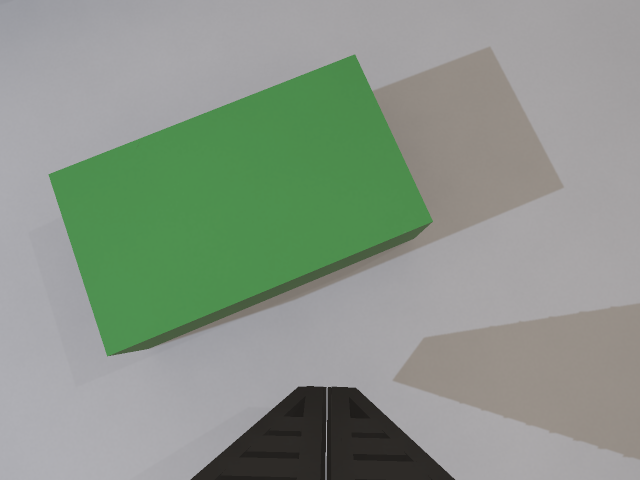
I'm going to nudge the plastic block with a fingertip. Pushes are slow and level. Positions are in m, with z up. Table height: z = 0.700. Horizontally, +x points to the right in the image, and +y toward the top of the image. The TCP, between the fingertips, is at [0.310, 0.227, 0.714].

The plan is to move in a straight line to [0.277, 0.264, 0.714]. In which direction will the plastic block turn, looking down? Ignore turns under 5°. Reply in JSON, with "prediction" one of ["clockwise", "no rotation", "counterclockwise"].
{"prediction": "clockwise"}
